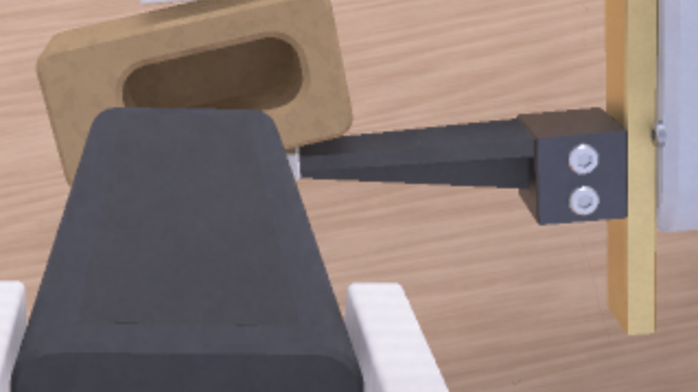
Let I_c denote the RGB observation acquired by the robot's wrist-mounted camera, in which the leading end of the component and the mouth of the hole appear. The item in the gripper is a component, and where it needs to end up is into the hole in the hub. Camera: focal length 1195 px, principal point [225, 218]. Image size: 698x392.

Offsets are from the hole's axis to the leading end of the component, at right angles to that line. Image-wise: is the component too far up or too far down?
Too far down

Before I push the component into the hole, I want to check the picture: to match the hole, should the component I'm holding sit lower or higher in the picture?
higher

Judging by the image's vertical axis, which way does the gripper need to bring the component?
Up

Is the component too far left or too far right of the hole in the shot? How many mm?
Left, 5.3 mm

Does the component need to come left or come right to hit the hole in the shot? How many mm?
Right, 5.3 mm

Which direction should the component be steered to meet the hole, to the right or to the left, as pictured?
It should be steered to the right.

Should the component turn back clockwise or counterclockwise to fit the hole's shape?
counterclockwise

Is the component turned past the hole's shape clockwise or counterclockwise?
clockwise

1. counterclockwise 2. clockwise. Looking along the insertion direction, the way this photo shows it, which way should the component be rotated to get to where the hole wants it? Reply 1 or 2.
1
